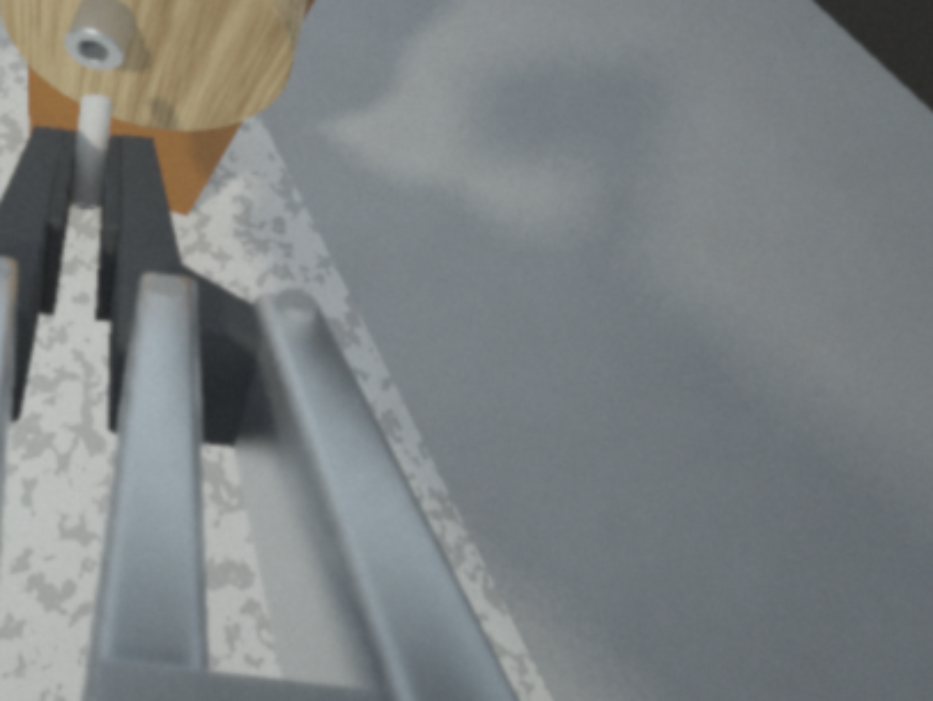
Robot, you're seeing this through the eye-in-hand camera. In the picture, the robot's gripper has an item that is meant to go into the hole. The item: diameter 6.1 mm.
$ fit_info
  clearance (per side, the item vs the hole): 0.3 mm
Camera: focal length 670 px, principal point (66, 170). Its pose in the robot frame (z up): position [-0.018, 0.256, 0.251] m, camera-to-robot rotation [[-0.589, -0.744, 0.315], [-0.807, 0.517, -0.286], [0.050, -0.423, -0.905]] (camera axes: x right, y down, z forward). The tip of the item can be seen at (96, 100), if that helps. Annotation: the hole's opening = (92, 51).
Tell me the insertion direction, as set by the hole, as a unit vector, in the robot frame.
[0.58, -0.82, 0.00]
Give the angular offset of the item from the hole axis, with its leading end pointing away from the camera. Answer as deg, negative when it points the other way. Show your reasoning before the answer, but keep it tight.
If it were straight, the item would be seen about 59° from end-on
It's seen about 68° from end-on
Its rear end leans 68 - 59 = 9° away from the camera, so its leading end points towards the camera
=> -9
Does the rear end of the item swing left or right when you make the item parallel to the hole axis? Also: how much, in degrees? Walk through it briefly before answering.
Leading end at (96, 100)
20 mm back along its center line: (86, 197)
If it were straight, that would be at (64, 186)
The difference has a component of 25.0 px right
At about 5.26 px/mm, that's 25.0 / 5.26 = 4.8 mm
Its rear end leans asin(4.8 / 20) = 14° that way, so its leading end points left
=> Left, 14 degrees
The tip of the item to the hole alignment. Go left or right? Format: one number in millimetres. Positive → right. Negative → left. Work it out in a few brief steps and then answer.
Leading end at (96, 100), hole at (92, 51)
Gap along the axis ≈ 9.6 mm
Pushed straight in, it lands at (110, 63)
Its miss has a component of 20.7 px right
Scale that way ≈ 4.87 px/mm
Offset = 20.7 / 4.87 = 4.3 mm
=> -4.3
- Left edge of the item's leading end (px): (81, 98)
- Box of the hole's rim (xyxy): [77, 40, 108, 62]
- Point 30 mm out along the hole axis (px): (43, 177)
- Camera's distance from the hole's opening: 13.9 cm
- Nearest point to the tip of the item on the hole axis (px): (78, 89)
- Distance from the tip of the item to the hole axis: 4.5 mm
